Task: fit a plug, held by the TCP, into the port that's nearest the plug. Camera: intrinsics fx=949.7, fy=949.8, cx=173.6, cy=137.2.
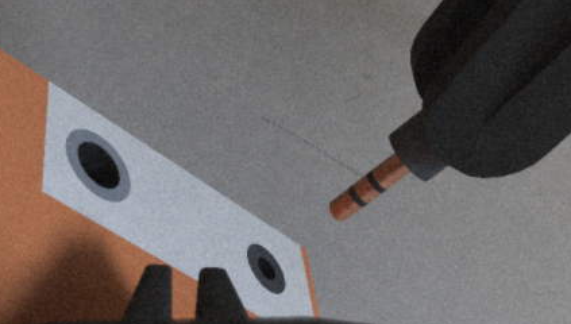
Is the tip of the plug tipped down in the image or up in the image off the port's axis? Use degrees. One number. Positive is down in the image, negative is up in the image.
+4

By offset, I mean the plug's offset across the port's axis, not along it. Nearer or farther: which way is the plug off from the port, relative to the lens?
Farther

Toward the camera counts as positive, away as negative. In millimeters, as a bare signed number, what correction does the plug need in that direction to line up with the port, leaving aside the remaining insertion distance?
10.2
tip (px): (334, 213)
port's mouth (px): (266, 268)
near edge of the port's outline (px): (261, 272)
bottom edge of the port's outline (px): (273, 279)
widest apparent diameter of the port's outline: 27 px
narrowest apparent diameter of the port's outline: 12 px
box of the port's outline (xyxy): [257, 257, 275, 280]
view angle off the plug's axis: 69°
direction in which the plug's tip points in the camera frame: [-0.67, 0.60, 0.43]
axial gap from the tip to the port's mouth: 9.1 mm
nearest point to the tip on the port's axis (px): (315, 237)
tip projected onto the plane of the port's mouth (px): (287, 244)
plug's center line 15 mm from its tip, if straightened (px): (418, 159)
